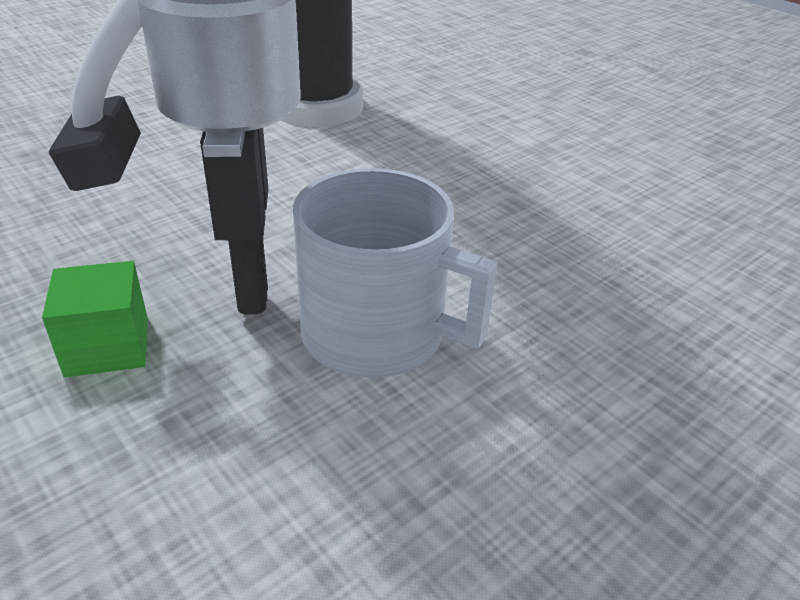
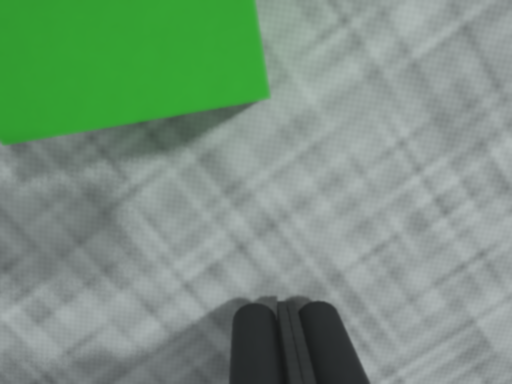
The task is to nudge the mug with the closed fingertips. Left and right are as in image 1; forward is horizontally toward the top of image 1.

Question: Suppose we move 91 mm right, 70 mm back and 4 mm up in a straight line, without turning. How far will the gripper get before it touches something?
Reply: About 24 mm
